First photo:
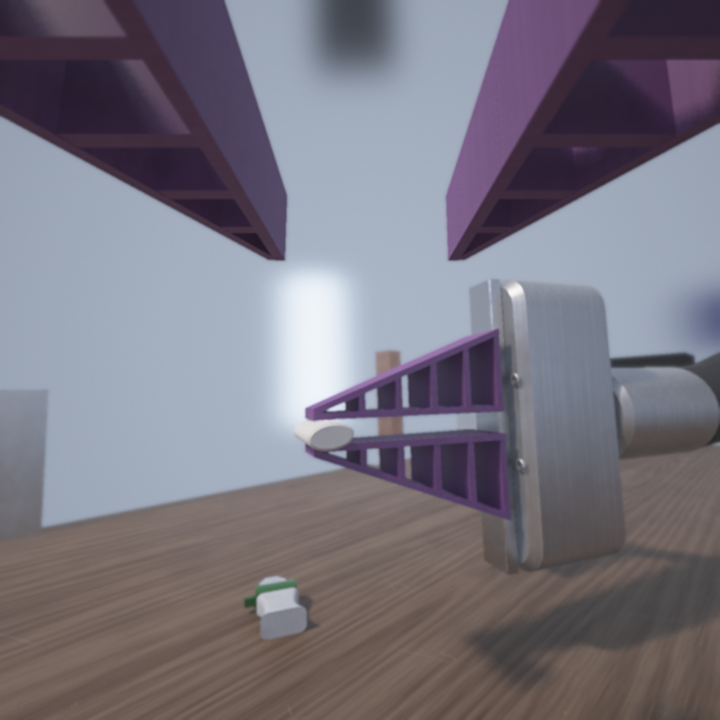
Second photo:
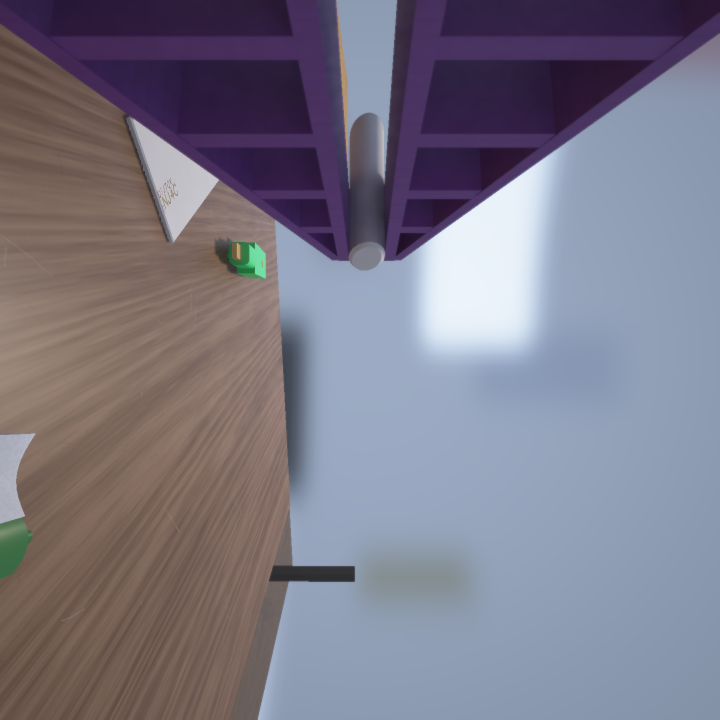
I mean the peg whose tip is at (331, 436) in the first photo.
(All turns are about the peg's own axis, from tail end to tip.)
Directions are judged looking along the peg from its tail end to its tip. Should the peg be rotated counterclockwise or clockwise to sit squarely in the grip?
Counterclockwise
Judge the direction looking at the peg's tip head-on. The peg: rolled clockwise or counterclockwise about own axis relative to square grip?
Counterclockwise
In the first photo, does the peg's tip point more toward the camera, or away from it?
Toward
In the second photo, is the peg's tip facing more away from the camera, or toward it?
Away
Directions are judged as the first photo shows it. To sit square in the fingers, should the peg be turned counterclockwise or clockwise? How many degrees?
Clockwise, 7.0 degrees
